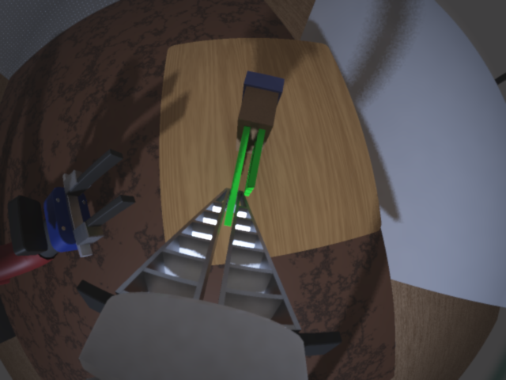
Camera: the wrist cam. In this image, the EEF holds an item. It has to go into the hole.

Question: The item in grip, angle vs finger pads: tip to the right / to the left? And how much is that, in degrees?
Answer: 0.4° left
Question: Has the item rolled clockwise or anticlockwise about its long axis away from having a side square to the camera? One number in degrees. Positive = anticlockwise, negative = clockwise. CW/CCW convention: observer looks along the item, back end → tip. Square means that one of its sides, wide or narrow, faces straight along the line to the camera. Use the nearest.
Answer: 1.1
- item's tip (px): (246, 130)
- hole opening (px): (246, 130)
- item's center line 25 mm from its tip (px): (241, 154)
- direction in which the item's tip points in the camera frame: [0.18, -0.97, 0.17]
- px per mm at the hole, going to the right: 1.1
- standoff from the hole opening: 0 mm
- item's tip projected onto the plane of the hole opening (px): (246, 130)
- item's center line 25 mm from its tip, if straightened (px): (241, 154)
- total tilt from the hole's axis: 0.4°
